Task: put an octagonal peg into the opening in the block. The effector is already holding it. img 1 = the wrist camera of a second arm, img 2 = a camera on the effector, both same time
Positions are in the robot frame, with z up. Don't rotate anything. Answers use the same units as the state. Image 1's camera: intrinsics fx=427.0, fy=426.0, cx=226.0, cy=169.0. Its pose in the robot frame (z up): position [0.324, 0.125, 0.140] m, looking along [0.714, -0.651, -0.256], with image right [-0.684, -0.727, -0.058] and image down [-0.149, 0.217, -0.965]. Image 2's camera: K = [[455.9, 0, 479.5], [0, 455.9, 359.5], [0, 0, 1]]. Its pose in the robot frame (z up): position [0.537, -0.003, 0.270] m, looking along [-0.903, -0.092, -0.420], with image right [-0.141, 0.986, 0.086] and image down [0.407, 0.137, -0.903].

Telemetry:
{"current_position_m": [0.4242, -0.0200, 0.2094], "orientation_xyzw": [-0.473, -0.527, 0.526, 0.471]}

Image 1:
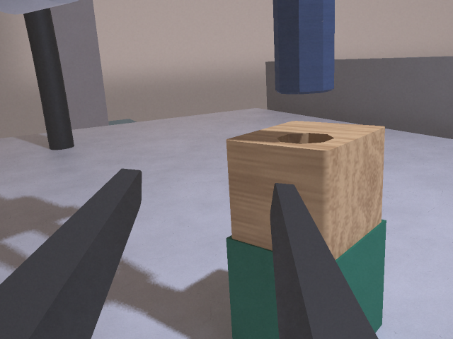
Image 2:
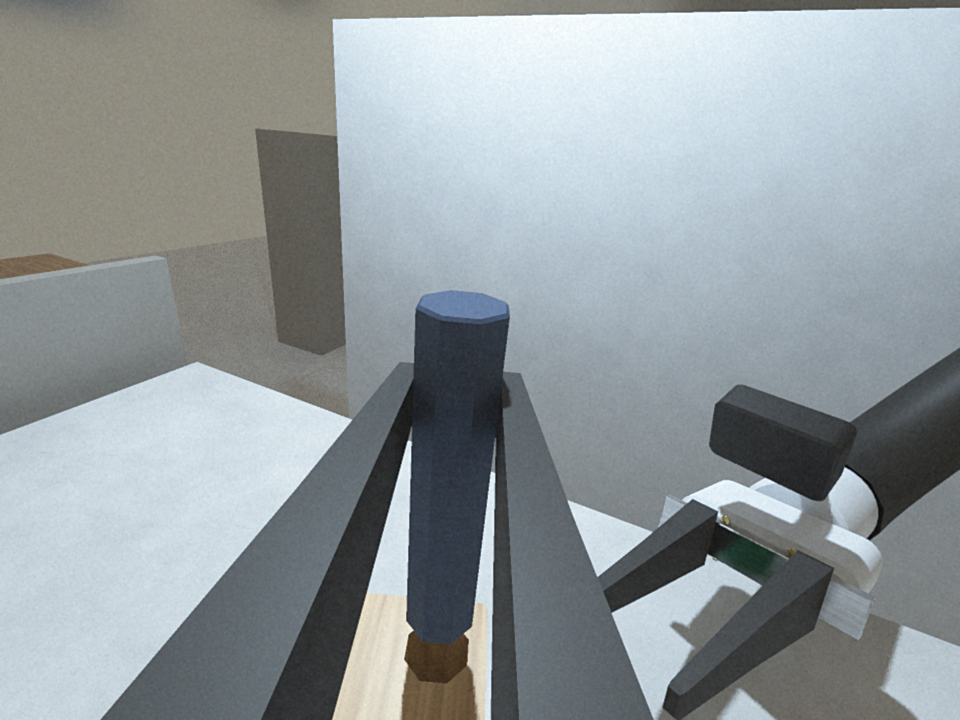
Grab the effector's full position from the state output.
[0.4242, -0.0200, 0.2094]
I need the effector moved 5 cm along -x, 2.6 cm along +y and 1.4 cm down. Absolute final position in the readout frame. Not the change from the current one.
[0.3742, 0.0060, 0.1954]
